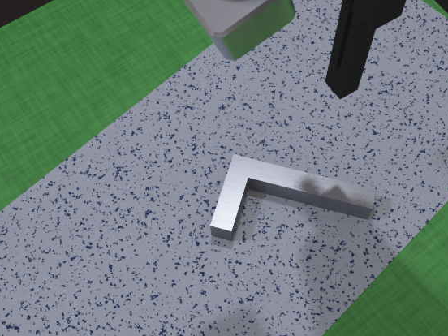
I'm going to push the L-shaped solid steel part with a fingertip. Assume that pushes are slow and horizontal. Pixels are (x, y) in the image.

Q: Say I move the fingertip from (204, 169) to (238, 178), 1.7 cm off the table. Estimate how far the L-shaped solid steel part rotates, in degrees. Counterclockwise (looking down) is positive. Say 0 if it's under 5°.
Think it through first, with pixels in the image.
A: In the image, it goes mostly right.
The center of mass is at (280, 192).
The push's line passes through the center of mass.
Pushing right, through the center of mass, slides it with almost no turn.
Answer: 0
